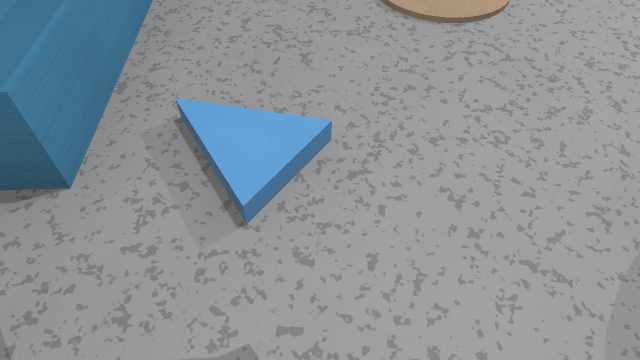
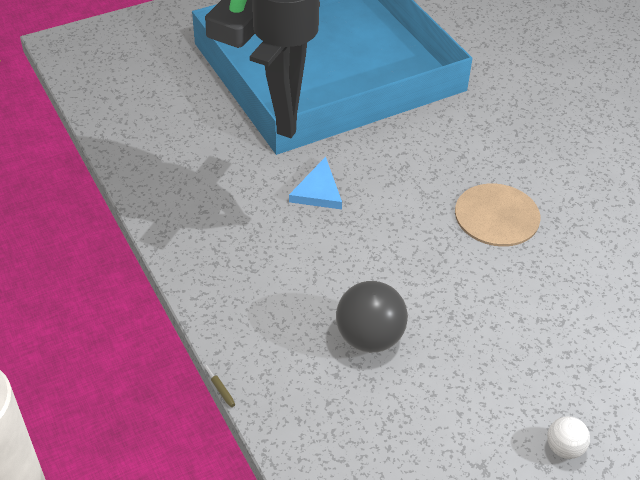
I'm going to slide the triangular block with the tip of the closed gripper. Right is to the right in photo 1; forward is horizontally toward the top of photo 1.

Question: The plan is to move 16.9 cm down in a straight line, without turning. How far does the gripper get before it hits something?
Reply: About 15.7 cm
